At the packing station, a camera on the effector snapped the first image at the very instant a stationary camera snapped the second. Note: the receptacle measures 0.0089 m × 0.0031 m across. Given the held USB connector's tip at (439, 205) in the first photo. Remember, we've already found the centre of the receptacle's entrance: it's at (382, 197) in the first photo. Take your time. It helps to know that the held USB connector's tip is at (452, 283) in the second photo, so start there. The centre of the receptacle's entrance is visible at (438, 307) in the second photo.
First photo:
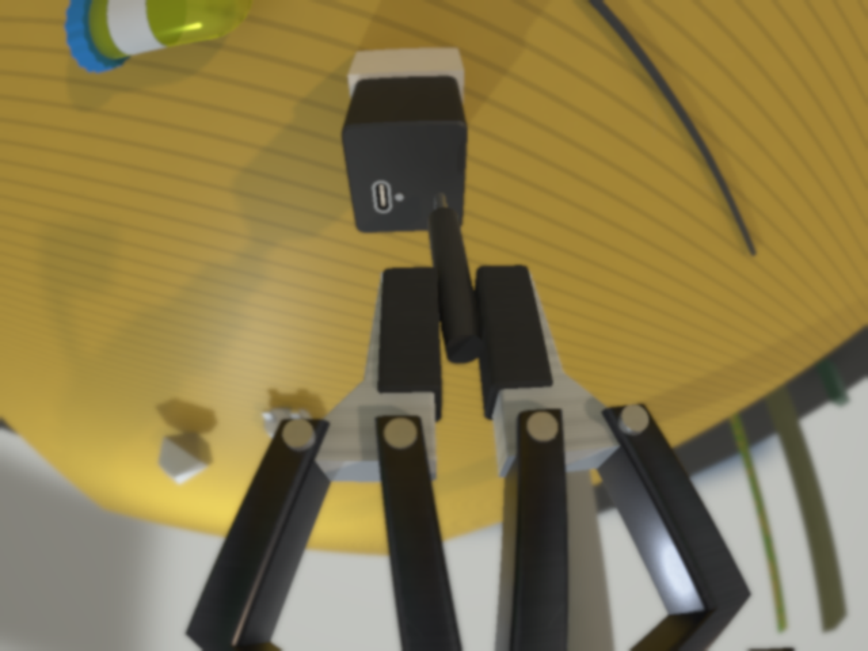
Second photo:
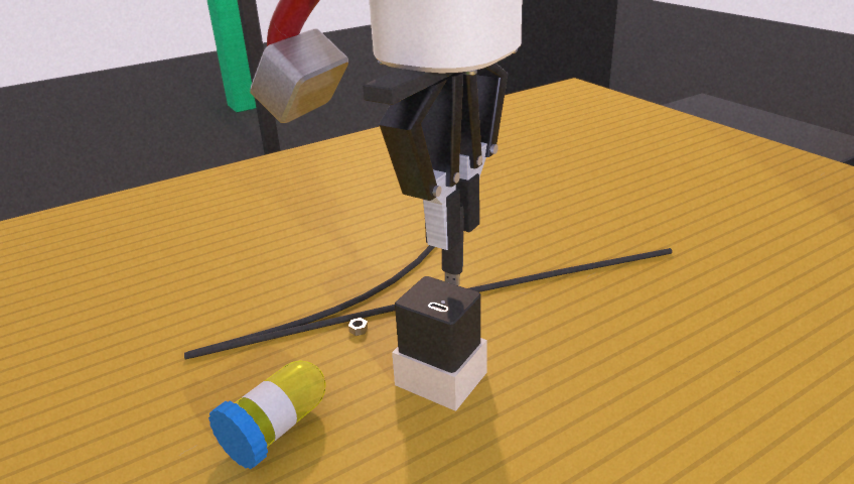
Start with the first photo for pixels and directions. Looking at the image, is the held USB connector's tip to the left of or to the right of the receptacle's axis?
Right

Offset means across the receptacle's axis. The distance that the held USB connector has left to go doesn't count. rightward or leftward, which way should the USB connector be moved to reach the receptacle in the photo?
leftward

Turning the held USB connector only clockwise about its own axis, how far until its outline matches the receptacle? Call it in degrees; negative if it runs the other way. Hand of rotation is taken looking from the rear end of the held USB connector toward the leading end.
0.0

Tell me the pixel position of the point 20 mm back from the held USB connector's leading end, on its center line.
(449, 263)

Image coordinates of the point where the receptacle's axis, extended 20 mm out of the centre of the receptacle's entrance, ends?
(377, 251)

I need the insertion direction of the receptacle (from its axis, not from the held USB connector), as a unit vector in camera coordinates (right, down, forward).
[-0.03, -0.80, 0.59]

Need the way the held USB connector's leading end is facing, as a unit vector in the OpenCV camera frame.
[-0.10, -0.80, 0.59]

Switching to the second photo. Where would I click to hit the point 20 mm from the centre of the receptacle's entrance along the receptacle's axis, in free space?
(436, 271)

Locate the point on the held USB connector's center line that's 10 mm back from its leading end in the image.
(452, 265)

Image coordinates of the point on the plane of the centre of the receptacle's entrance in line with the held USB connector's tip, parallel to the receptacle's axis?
(452, 291)

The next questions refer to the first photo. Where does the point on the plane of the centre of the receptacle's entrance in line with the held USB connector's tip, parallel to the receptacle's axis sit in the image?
(438, 193)

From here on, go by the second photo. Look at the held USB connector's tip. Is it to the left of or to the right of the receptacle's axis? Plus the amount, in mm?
7 mm right

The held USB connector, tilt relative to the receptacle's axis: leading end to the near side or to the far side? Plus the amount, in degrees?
3.0° to the near side

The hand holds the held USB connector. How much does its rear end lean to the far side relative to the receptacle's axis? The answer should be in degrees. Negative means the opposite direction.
3.0
